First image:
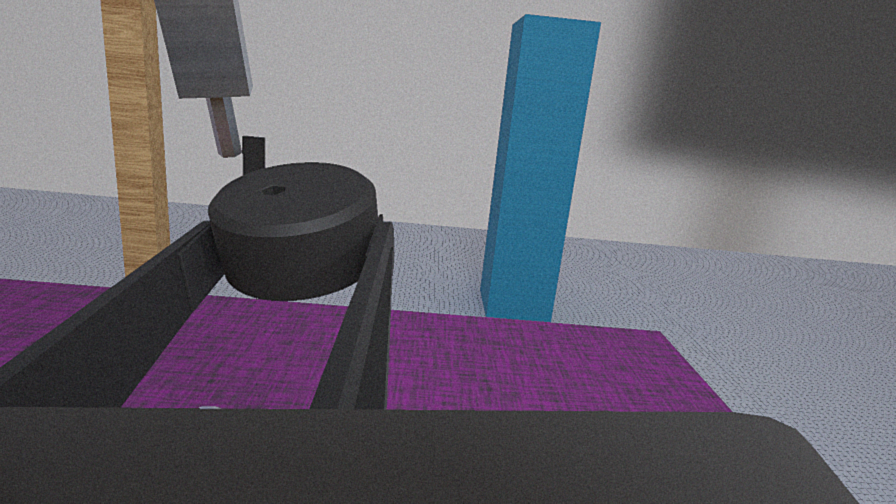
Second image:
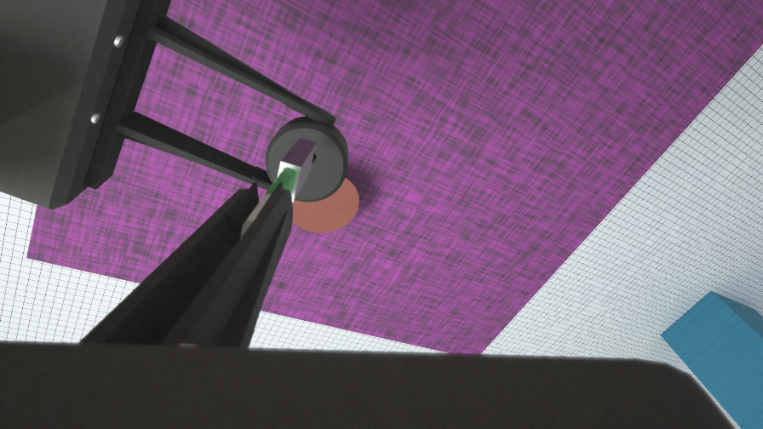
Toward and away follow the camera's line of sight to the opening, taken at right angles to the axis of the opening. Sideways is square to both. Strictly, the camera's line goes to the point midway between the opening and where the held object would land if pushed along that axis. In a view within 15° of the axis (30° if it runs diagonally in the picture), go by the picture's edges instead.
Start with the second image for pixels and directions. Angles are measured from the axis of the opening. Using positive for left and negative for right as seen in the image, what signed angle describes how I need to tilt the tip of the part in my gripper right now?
3°

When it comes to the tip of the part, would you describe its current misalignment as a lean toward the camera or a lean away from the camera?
Toward

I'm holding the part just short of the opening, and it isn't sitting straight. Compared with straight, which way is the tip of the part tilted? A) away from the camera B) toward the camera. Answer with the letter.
B

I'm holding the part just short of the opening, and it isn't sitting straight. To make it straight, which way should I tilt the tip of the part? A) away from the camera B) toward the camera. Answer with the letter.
A

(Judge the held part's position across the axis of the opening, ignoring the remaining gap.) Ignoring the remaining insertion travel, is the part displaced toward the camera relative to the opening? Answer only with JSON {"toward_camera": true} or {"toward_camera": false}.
{"toward_camera": true}

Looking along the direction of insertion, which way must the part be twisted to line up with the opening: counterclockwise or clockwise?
clockwise
